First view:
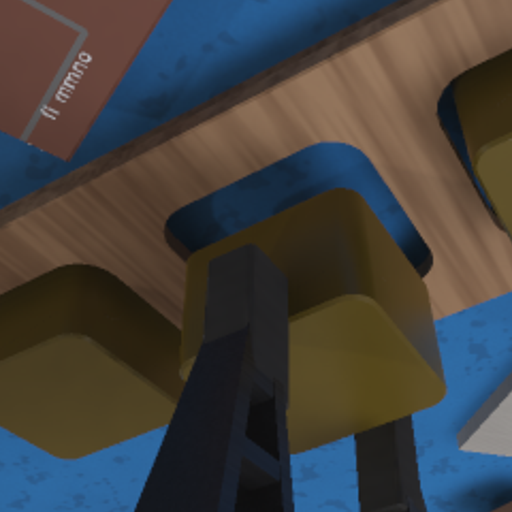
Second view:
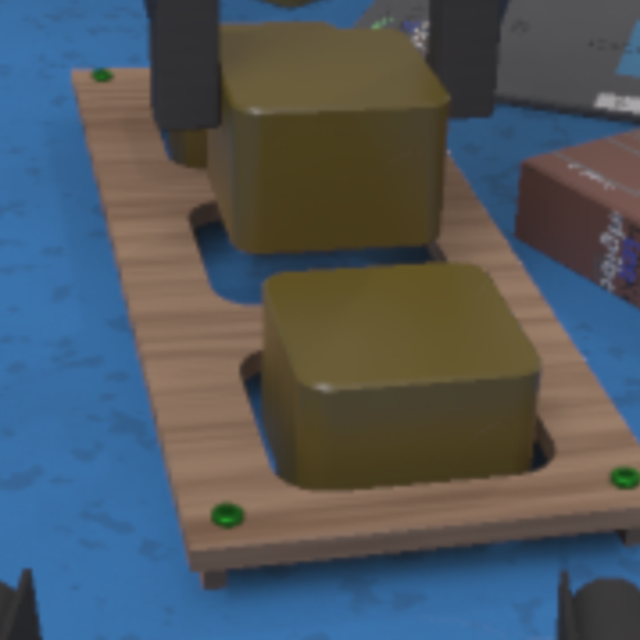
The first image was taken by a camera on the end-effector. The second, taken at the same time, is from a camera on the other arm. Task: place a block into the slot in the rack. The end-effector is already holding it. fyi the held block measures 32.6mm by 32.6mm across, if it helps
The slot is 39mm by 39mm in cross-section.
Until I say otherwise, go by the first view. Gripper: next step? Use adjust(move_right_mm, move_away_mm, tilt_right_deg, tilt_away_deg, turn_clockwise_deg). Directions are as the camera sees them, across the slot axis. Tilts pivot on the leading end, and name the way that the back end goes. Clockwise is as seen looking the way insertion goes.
adjust(-1.1, 0.5, 0, 0, 0)
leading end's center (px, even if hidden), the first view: [311, 277]
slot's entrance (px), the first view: [303, 249]
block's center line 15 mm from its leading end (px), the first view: [316, 346]
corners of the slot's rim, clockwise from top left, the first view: [145, 224], [348, 127], [445, 271], [270, 342]
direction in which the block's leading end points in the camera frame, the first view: [-0.10, -0.77, 0.63]
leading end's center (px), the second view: [321, 206]
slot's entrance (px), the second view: [319, 245]
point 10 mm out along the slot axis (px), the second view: [320, 187]
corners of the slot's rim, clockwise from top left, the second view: [182, 201], [407, 190], [467, 293], [218, 309]
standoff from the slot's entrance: 7.3 mm
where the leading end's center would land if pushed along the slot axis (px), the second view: [320, 248]
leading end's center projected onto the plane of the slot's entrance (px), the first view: [309, 247]
